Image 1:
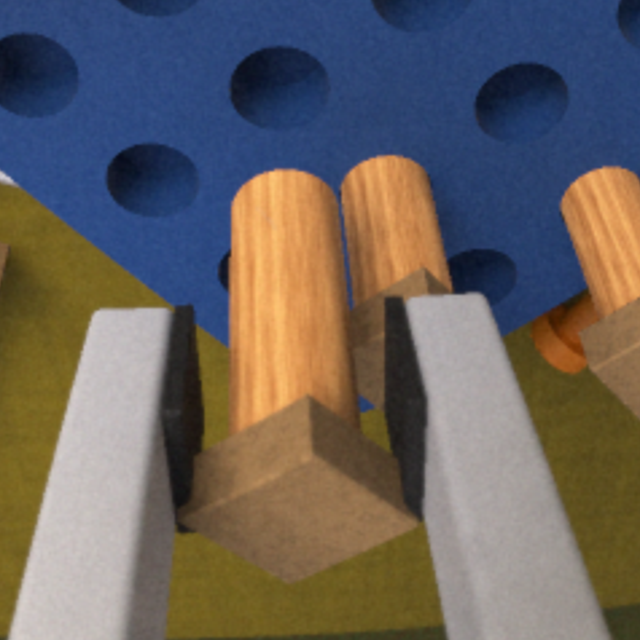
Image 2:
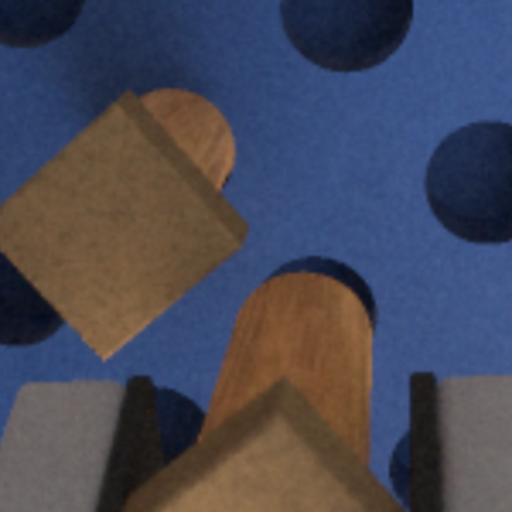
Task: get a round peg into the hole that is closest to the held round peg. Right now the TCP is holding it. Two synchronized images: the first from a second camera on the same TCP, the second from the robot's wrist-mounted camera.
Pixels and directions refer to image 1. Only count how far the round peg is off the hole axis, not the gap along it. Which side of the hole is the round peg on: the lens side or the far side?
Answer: the far side
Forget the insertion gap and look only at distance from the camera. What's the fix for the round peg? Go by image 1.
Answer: Move it toward the camera.
